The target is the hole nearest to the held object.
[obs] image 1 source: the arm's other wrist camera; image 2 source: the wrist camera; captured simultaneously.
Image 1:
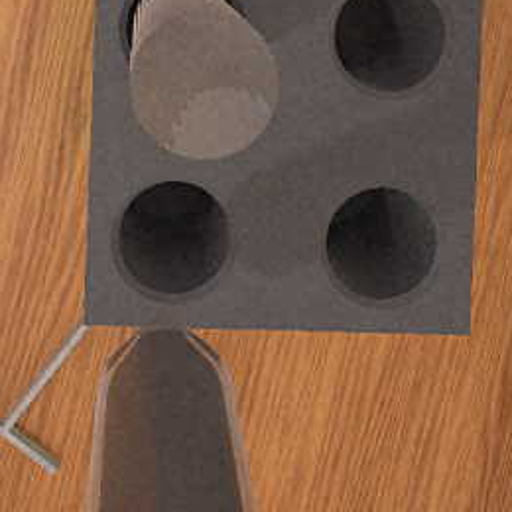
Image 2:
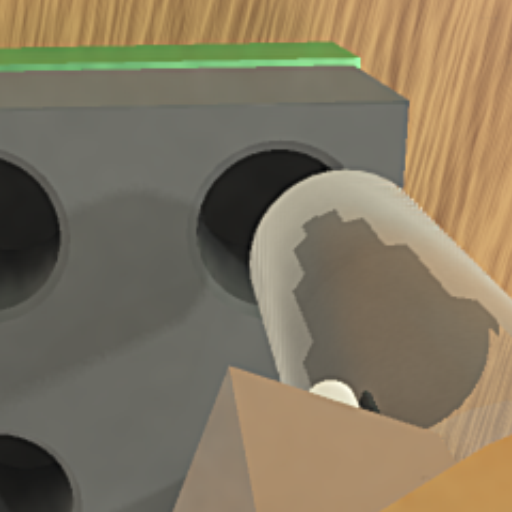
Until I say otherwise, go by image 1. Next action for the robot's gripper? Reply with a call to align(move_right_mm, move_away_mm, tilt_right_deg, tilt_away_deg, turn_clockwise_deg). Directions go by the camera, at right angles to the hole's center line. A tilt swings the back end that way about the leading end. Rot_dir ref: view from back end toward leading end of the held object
align(5.2, -7.3, 0, 0, 0)
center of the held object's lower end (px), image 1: (161,326)
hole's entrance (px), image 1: (174,240)
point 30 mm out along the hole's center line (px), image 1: (180,297)
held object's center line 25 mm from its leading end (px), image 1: (164,397)
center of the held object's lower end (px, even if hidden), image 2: (319,225)
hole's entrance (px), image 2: (277,232)
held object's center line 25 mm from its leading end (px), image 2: (340,261)
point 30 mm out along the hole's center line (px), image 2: (294,272)
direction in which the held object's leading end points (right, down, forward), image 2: [0.00, -0.40, 0.92]
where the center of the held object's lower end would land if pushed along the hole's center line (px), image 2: (300,192)
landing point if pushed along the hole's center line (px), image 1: (158,268)
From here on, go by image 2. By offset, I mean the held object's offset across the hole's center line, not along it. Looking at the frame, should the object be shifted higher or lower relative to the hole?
Lower
